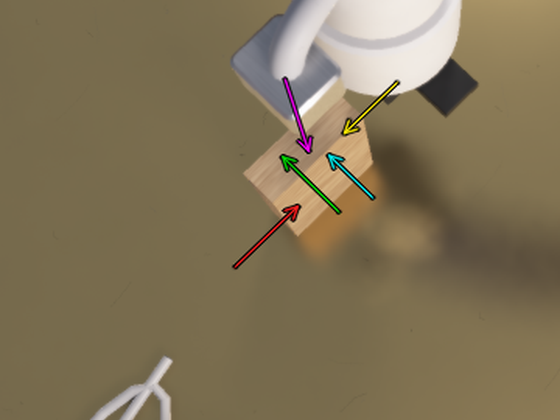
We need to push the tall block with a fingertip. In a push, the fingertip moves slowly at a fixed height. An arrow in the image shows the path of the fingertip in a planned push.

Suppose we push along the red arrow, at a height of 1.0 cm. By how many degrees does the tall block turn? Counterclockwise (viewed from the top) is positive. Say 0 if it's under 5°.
0
